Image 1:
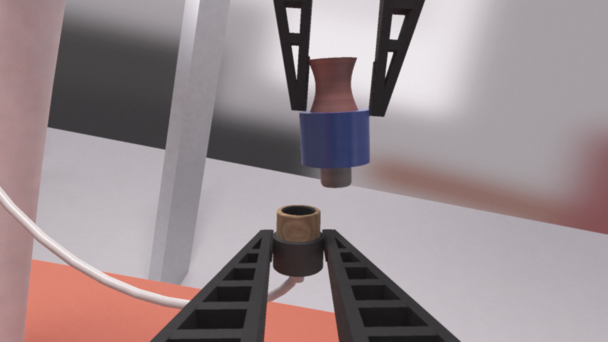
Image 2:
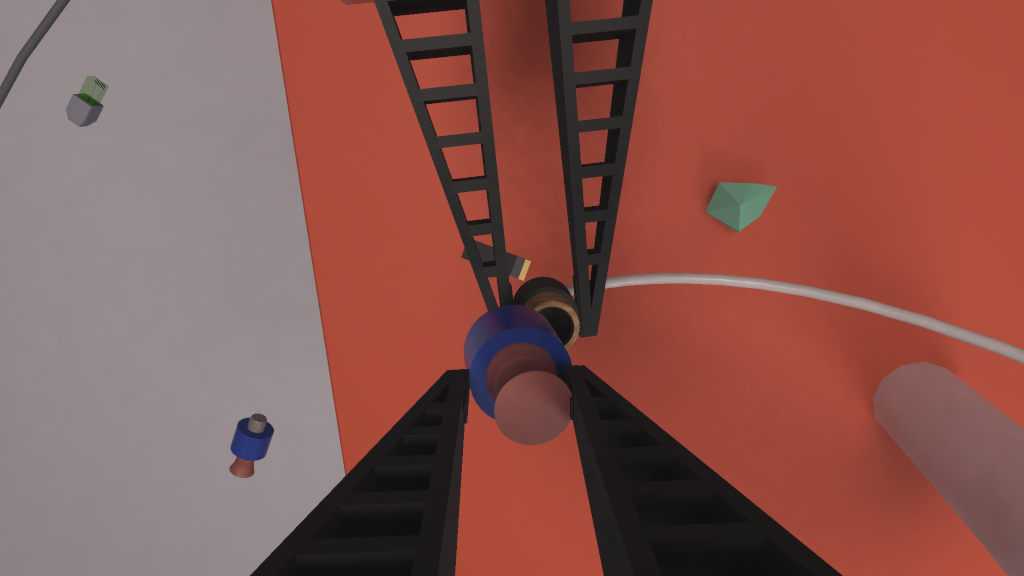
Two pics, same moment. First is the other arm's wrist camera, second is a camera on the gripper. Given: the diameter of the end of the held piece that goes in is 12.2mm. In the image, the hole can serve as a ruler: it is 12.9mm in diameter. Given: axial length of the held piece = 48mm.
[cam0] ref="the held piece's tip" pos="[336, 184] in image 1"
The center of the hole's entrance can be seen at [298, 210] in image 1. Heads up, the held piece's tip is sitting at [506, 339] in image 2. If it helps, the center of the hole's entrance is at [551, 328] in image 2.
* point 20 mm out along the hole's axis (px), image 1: [299, 161]
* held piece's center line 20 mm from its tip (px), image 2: [516, 364]
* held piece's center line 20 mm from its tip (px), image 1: [334, 133]
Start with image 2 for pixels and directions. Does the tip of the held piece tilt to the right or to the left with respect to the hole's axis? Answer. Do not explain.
left
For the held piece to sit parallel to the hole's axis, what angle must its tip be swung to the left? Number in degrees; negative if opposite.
-3
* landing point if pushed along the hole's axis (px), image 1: [335, 212]
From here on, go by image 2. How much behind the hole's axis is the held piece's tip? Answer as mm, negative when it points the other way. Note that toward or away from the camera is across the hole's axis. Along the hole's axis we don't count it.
-5.1
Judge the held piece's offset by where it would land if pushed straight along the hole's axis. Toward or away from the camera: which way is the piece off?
Toward the camera
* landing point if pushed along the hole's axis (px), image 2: [504, 327]
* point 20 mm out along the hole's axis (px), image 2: [561, 351]
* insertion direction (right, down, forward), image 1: [-0.01, 0.98, 0.19]
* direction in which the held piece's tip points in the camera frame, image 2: [-0.14, -0.26, 0.96]
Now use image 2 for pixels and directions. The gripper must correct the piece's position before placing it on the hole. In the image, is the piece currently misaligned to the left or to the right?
To the left
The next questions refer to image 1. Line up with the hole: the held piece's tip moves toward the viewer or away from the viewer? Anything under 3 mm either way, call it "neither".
neither
